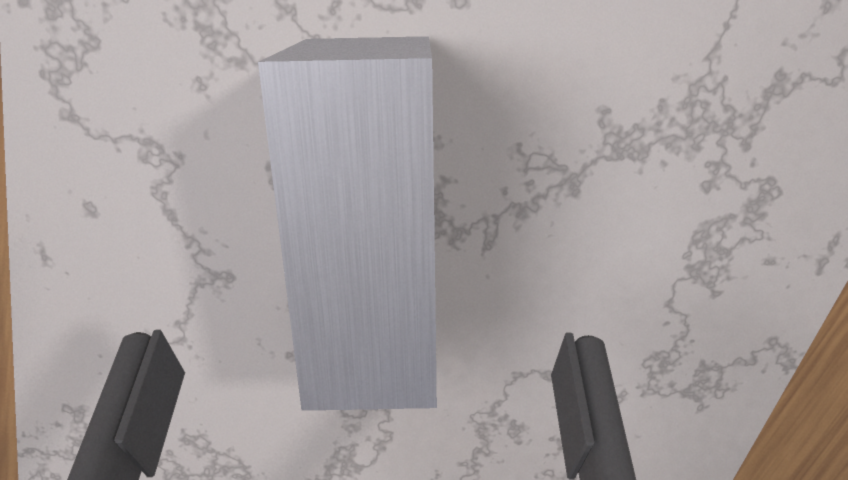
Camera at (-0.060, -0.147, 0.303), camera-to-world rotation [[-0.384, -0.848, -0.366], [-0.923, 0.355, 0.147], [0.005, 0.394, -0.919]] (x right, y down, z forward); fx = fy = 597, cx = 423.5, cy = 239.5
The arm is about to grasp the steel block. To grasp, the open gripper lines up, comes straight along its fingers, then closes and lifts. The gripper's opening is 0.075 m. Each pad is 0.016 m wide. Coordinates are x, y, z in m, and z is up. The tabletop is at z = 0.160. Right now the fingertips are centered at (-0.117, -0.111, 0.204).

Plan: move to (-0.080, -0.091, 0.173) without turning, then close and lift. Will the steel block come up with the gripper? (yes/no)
no

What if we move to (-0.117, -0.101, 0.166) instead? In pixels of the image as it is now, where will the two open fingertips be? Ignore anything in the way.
(196, 280) and (488, 282)

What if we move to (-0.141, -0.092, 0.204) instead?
(158, 467) and (506, 469)

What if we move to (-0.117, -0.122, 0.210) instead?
(211, 351) and (618, 354)

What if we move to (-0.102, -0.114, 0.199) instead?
(154, 272) and (542, 275)
